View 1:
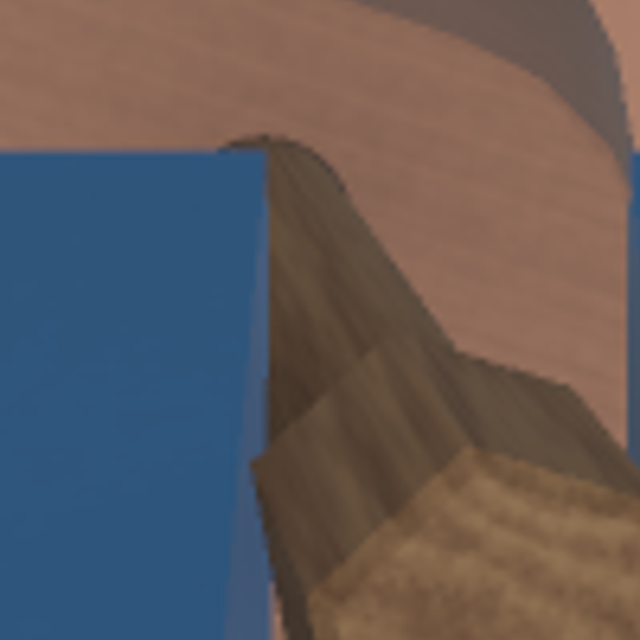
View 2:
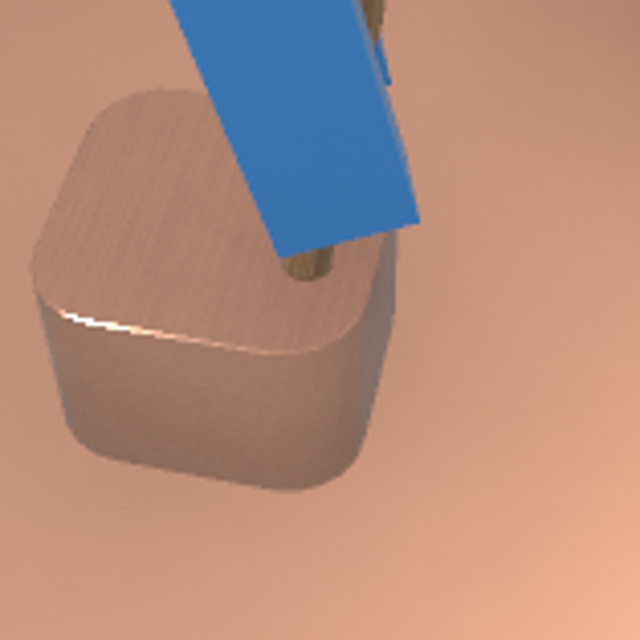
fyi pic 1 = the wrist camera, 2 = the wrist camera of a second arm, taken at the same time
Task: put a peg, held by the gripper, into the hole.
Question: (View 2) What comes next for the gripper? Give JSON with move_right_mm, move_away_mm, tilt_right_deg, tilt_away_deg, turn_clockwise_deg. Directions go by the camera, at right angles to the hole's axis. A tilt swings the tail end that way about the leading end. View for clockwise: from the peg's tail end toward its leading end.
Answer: {"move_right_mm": 0.0, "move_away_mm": 0.0, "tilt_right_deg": -5, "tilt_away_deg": 8, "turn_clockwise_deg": 0}

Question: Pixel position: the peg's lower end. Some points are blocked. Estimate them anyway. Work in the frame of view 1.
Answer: (263, 228)

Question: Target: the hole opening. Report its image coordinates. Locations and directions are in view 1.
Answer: (263, 223)

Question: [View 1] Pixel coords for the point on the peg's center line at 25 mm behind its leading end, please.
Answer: (350, 379)

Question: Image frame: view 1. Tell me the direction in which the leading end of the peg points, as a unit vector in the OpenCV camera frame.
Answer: [-0.14, 0.04, 0.99]

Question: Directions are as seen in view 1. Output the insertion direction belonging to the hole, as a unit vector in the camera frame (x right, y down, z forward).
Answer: [0.00, -0.03, 1.00]

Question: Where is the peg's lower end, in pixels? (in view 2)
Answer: (307, 258)

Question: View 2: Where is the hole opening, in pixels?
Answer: (307, 261)

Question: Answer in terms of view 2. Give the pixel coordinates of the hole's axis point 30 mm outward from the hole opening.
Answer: (303, 82)

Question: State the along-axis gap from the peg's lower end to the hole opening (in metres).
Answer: 0.001

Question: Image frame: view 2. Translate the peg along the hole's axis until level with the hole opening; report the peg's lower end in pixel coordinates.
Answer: (307, 261)

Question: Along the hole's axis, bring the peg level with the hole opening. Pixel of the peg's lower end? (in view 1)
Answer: (263, 223)
